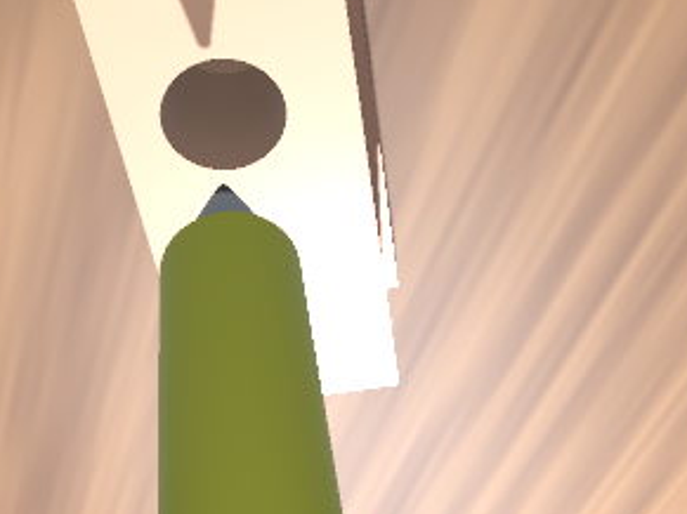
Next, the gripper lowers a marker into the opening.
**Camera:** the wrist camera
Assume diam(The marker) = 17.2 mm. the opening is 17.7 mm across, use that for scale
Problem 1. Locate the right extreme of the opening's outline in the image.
x=286, y=116
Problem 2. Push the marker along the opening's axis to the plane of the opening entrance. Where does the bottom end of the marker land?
x=223, y=141
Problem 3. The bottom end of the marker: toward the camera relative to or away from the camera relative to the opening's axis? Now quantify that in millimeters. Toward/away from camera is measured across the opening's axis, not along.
Away, 4 mm
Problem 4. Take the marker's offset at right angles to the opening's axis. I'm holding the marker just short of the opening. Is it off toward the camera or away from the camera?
It's off away from the camera.
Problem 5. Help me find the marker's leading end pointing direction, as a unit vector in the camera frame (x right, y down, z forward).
[-0.04, -0.62, 0.78]
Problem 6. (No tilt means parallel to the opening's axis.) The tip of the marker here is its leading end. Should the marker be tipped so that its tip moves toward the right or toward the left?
Its tip should move toward the right.
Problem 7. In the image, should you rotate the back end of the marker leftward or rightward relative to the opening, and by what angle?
Leftward, 2°
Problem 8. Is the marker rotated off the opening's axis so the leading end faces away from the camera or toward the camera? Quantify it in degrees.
Away, 7°
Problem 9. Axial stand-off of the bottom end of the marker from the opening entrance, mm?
12 mm
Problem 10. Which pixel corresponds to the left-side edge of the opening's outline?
x=159, y=116
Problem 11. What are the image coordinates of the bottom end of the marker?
x=223, y=189
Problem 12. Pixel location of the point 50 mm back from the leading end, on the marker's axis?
x=241, y=417
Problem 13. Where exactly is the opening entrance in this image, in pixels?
x=223, y=116
